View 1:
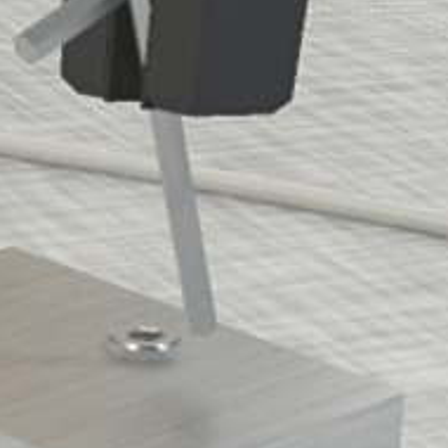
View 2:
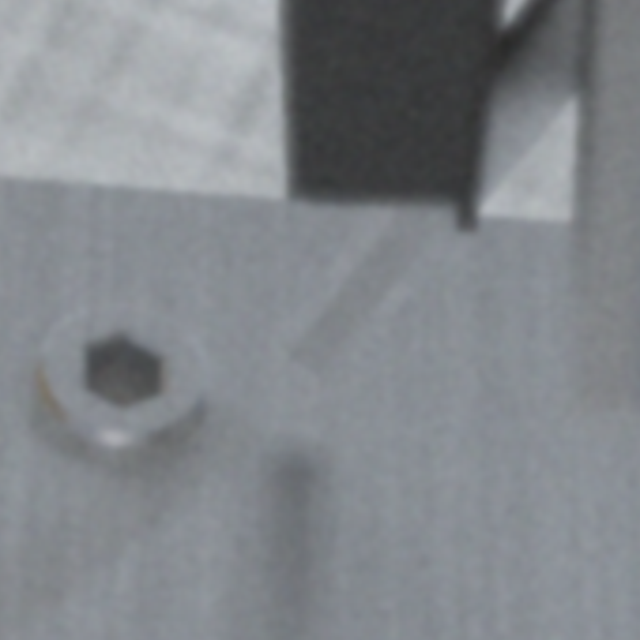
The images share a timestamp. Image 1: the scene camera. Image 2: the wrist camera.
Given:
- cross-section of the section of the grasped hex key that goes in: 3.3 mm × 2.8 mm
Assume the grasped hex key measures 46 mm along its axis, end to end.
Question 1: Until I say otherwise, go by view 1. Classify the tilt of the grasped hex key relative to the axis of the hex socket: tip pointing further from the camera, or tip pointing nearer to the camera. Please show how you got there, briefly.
If it were straight, the grasped hex key would be seen about 70° from end-on
It's seen about 51° from end-on
Its top leans 70 - 51 = 19° nearer to the camera, so its tip points further from the camera
=> Further
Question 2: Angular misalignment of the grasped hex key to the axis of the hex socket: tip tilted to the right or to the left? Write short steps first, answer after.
Tip at (203, 328)
30 mm back along its center line: (161, 95)
If it were straight, that would be at (218, 51)
The difference has a component of 54.5 px to the left
At about 10.01 px/mm, that's 54.5 / 10.01 = 5.4 mm
Its top leans asin(5.4 / 30) = 10° that way, so its tip points to the right
=> Right
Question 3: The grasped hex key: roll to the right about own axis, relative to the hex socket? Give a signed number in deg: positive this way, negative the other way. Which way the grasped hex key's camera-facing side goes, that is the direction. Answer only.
1
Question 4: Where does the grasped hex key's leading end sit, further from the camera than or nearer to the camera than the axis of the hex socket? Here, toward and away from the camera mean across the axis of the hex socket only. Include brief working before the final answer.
View 1: tip at (203, 328), hex socket at (144, 334)
View 2: tip at (321, 341), hex socket at (124, 369)
Let g be the gap along the axis, d the offset away from view 1's camera, and s the offset to the right in view 1
s ≈ 6.1 mm
In view 1 it looks 0.9 mm out along the axis: 0.94 g + 0.35 d = 0.9
In view 2 it looks 8.4 mm across the axis (right is positive): -0.74 d + 0.67 s = 8.4
Solving: g = 3.1 mm, d = -5.8 mm
=> Nearer
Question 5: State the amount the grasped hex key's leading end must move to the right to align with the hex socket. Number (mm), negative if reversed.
-6.1
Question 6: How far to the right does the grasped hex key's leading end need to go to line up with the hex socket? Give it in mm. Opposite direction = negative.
-6.1
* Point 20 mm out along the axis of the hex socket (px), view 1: (153, 155)
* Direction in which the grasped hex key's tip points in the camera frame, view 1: [0.07, 0.78, 0.62]
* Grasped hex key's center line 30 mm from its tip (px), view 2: (509, 100)
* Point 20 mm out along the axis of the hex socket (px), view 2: (169, 56)
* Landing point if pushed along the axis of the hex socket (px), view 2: (311, 385)
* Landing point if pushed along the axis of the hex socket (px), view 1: (201, 355)
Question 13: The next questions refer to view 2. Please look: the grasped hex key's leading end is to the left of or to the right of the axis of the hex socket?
Right
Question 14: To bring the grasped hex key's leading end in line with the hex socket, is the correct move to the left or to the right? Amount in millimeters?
Left, 8.4 mm
